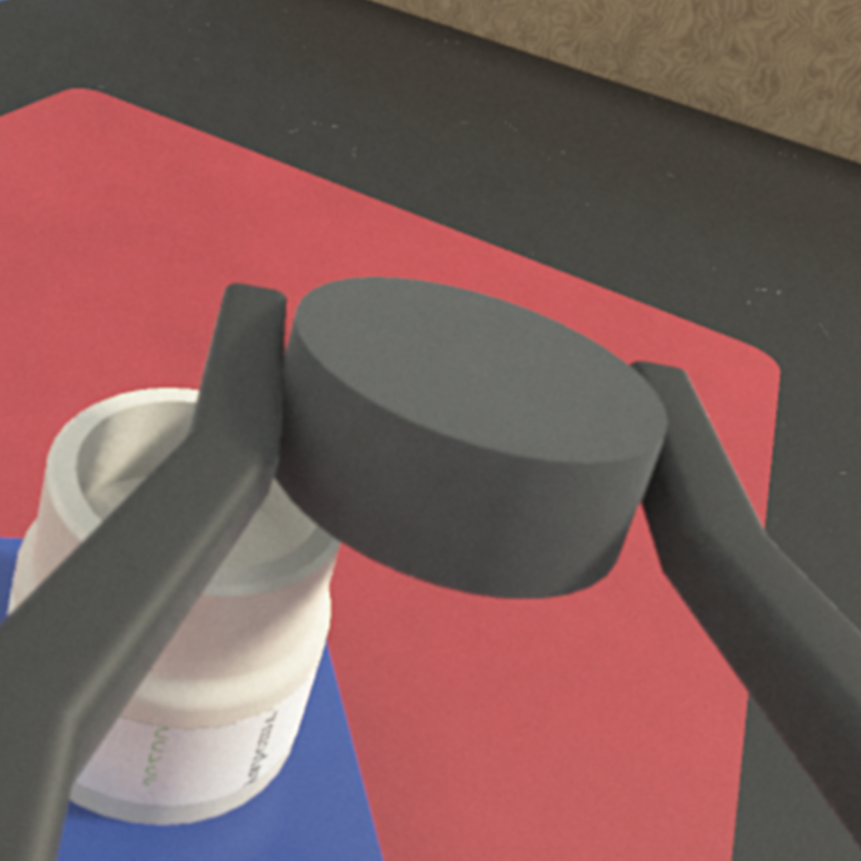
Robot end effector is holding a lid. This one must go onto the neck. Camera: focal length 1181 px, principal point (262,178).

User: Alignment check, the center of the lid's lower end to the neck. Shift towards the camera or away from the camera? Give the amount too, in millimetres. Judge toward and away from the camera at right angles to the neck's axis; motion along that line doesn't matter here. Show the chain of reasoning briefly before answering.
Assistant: Bottom at (439,480), neck at (200,476)
Gap along the axis ≈ 14.6 mm
Pushed straight on, it lands at (410,565)
Its miss has a component of 20.5 px towards the camera
Scale that way ≈ 4.73 px/mm
Offset = 20.5 / 4.73 = 4.3 mm
=> Away, 4.3 mm
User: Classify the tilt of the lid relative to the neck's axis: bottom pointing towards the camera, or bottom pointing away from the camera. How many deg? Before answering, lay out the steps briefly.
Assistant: If it were straight, the lid would be seen about 55° from end-on
It's seen about 62° from end-on
Its top leans 62 - 55 = 7° away from the camera, so its bottom points towards the camera
=> Towards, 7 degrees
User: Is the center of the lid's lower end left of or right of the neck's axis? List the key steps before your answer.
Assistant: Bottom at (439,480), neck at (200,476)
Gap along the axis ≈ 14.6 mm
Pushed straight on, it lands at (410,565)
Its miss has a component of 226.4 px right
Scale that way ≈ 7.31 px/mm
Offset = 226.4 / 7.31 = 31.0 mm
=> Right
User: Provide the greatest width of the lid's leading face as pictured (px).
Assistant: 376 px
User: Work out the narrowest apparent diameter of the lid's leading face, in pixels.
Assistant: 178 px
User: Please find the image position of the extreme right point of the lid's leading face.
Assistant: (619,535)
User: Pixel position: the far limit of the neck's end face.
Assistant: (234,399)
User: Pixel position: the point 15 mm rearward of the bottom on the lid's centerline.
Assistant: (471,378)
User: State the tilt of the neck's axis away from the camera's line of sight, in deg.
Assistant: 52 degrees
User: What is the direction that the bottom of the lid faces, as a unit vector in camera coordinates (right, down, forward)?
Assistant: [-0.22, 0.93, 0.29]
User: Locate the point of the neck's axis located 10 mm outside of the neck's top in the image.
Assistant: (214,419)
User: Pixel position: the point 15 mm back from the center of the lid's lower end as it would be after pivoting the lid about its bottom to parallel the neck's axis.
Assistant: (472,385)
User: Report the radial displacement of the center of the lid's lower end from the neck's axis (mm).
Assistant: 31.3 mm
